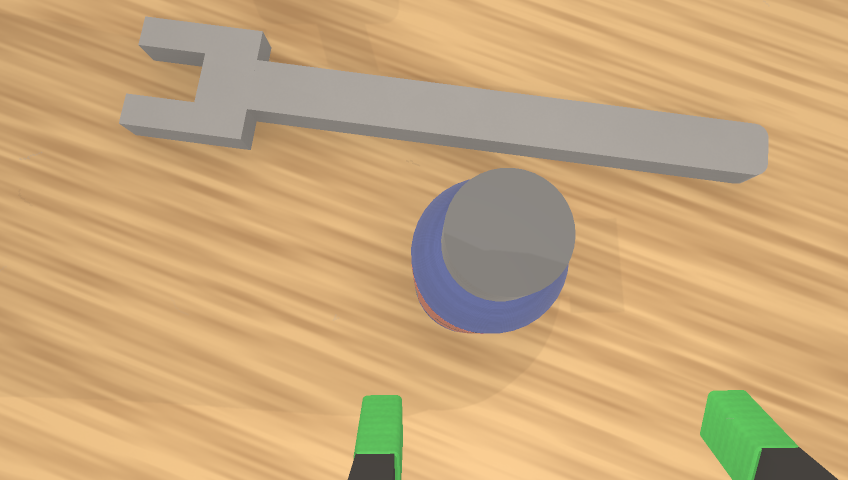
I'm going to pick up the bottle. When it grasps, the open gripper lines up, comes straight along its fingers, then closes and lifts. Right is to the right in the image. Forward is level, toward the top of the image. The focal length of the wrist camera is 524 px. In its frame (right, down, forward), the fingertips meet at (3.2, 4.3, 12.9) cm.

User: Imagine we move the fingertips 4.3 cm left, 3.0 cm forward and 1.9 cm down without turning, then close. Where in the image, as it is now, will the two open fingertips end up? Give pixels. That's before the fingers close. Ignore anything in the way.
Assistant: (258, 300) and (512, 297)

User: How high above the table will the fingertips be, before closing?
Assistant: 6.4 cm

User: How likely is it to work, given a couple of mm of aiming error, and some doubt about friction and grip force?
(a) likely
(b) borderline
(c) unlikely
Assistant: c

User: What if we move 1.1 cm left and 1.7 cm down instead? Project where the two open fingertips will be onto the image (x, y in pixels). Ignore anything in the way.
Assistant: (364, 407) and (629, 403)

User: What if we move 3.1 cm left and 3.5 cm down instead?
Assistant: (305, 399) and (543, 396)

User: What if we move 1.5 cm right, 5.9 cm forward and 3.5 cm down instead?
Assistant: (453, 214) and (676, 212)

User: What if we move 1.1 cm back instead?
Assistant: (402, 463) and (706, 458)

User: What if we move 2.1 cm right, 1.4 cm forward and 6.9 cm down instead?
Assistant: (463, 350) and (658, 347)

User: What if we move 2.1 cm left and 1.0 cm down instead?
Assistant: (326, 411) and (604, 407)
